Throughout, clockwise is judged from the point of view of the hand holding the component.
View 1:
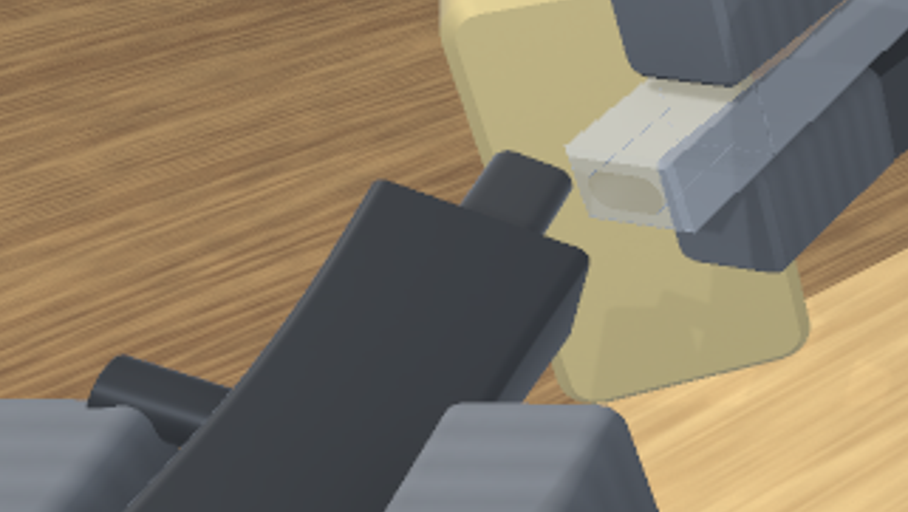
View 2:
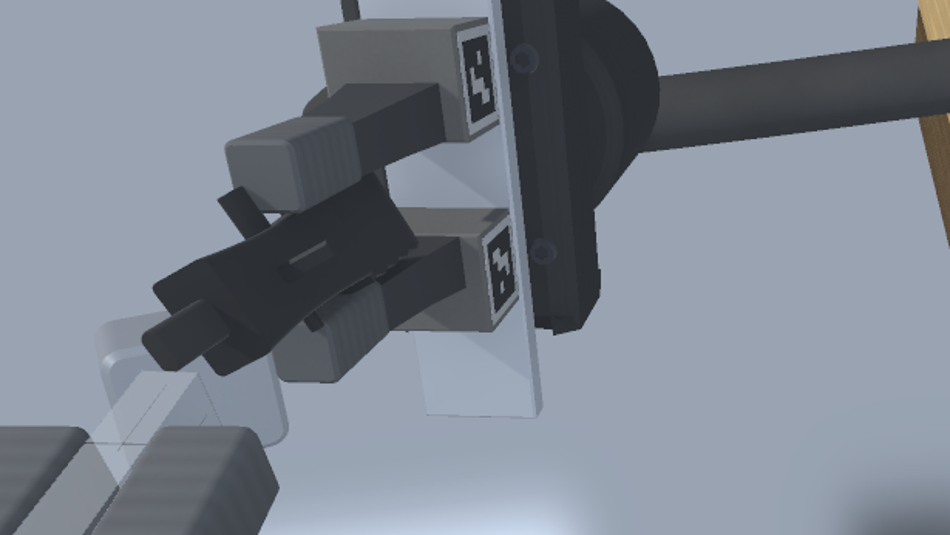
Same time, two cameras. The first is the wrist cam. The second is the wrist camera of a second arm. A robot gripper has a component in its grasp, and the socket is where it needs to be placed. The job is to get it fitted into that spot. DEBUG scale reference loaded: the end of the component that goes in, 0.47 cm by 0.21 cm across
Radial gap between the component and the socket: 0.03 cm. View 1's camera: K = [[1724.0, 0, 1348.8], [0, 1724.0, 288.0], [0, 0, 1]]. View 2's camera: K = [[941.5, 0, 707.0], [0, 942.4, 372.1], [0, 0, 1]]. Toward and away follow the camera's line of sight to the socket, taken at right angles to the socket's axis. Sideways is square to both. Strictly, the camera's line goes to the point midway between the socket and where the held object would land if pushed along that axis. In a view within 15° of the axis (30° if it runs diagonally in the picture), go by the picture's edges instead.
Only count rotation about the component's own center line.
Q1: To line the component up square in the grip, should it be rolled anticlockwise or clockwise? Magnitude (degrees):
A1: anticlockwise, 26 degrees
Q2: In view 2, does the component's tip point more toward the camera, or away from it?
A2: toward
